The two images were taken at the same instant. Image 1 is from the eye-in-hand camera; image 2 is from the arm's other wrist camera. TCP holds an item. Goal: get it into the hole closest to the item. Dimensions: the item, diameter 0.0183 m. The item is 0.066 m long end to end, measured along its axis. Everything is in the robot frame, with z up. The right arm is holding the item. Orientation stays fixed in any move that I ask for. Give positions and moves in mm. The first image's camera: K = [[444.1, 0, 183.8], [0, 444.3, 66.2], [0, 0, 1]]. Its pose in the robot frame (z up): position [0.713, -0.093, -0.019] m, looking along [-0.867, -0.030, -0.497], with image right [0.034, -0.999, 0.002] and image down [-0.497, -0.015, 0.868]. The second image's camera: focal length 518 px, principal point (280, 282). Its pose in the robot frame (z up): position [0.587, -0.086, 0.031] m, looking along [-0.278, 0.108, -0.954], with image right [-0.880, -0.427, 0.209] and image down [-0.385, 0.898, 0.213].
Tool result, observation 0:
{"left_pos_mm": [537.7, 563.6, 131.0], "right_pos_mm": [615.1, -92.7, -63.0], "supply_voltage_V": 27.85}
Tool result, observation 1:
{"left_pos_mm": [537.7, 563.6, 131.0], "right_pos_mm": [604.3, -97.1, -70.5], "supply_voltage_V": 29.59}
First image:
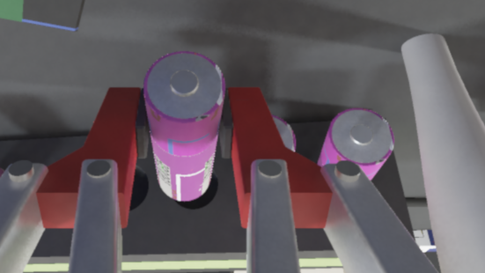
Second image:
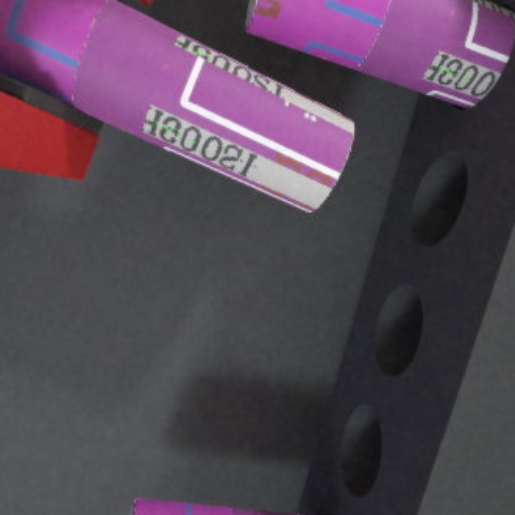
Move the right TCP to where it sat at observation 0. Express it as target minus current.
[10.8, 4.4, 7.5]
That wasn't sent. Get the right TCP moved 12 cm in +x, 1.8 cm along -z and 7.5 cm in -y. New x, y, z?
[724.3, -172.1, -88.5]
